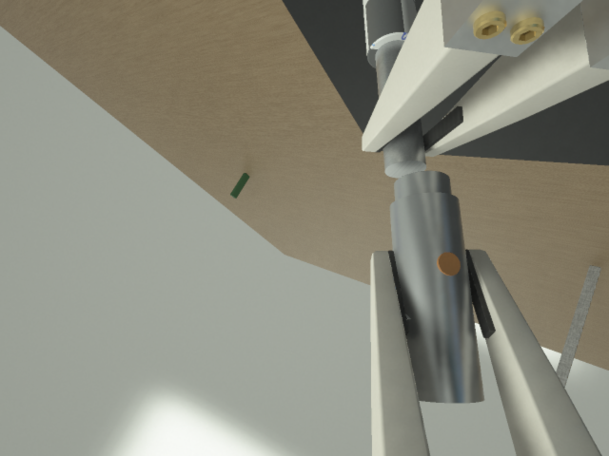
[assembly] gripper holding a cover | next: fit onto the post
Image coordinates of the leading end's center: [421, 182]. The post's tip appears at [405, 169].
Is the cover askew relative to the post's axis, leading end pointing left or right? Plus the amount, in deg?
1° right
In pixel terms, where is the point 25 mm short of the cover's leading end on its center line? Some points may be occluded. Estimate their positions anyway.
[427, 242]
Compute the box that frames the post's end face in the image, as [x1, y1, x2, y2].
[384, 160, 426, 178]
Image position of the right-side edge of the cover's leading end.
[449, 178]
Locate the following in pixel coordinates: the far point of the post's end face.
[406, 177]
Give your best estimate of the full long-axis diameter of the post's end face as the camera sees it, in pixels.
42
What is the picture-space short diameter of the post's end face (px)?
17
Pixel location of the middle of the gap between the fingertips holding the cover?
[426, 253]
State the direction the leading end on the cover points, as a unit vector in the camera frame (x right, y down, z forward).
[0.00, -0.96, 0.29]
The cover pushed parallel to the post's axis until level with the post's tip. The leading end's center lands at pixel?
[419, 168]
